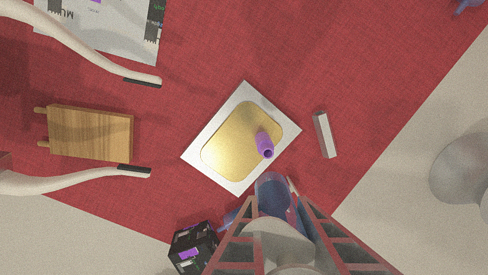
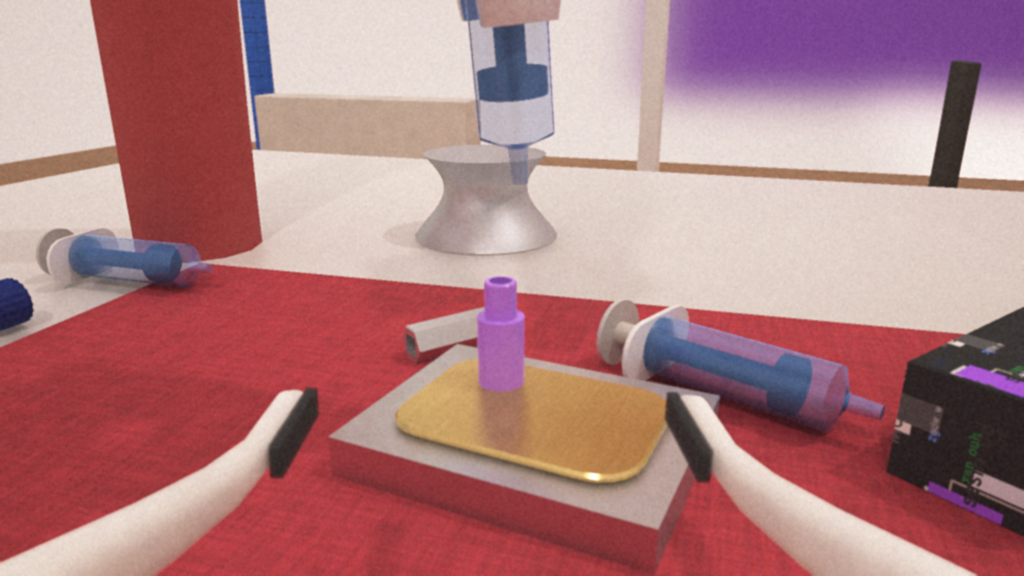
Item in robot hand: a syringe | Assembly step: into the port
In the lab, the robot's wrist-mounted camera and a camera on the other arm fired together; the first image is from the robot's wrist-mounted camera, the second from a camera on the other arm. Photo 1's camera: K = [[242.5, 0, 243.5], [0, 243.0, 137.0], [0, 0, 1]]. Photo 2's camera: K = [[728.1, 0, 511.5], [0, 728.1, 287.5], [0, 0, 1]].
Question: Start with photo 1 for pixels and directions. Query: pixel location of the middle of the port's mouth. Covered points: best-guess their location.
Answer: [268, 153]
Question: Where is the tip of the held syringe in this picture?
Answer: [269, 178]
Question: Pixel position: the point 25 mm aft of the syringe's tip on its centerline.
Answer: [273, 198]
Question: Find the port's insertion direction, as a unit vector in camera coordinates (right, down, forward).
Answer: [-0.07, -0.34, 0.94]
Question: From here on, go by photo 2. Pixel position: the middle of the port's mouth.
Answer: [500, 280]
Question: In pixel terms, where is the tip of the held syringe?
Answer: [520, 182]
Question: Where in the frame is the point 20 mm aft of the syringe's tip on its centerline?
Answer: [514, 102]
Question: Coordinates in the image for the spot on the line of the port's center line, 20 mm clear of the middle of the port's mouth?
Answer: [499, 206]
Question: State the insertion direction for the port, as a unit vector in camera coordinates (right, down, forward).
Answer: [0.00, 0.95, 0.32]
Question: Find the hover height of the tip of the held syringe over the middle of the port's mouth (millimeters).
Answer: 27
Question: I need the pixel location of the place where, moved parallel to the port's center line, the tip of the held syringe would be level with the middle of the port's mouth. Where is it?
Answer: [520, 283]
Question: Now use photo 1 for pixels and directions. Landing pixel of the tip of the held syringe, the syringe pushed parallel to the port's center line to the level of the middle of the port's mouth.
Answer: [263, 159]
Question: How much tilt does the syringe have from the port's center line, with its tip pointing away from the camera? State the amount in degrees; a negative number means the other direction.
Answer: 7
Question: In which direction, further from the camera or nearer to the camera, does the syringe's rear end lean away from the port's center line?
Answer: Nearer
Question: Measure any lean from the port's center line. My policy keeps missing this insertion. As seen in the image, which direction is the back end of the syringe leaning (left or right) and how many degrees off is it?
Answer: Left, 2 degrees
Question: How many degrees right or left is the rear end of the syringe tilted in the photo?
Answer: 2° left.
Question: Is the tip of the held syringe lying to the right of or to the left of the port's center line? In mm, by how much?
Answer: 5 mm left
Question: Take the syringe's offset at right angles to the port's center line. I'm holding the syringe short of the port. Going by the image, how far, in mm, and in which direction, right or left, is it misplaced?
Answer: 5 mm, left
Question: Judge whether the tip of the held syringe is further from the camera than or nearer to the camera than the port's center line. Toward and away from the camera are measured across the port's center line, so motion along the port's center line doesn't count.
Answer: Further
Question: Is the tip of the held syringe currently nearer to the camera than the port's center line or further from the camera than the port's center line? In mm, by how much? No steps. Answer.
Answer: 3 mm further
